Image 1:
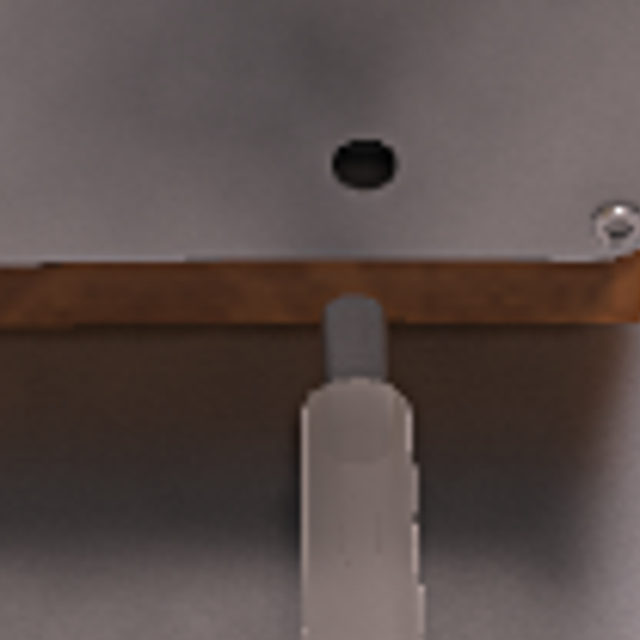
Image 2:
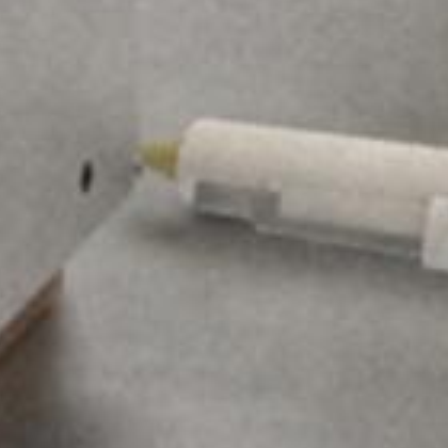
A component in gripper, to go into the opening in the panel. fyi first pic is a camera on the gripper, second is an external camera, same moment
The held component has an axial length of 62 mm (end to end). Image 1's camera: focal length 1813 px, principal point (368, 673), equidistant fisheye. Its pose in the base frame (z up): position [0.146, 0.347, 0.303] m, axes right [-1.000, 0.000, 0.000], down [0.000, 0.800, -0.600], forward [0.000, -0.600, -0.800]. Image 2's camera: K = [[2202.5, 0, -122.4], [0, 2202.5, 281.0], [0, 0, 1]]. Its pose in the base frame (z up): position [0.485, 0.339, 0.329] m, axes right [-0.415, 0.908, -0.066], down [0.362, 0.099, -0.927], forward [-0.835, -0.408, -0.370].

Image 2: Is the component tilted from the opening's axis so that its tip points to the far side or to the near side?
Near side

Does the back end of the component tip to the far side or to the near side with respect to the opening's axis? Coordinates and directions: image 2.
Far side

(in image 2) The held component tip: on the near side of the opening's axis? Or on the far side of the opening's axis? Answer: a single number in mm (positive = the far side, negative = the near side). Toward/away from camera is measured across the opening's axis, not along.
-0.5

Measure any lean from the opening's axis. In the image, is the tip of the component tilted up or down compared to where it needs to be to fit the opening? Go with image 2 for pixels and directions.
up

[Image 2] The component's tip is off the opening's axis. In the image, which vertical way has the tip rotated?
Up
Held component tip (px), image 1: (353, 316)
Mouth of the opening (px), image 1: (364, 165)
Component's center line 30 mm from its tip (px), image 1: (362, 615)
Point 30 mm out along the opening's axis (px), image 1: (364, 392)
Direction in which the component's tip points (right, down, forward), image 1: [-0.03, -0.85, 0.52]
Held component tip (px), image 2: (196, 193)
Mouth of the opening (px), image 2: (86, 177)
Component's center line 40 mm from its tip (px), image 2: (436, 232)
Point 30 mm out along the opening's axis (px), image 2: (256, 191)
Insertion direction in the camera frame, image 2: [-0.91, -0.10, 0.41]
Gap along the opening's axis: 20.0 mm
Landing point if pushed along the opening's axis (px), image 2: (85, 183)
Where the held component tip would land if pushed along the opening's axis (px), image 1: (354, 172)
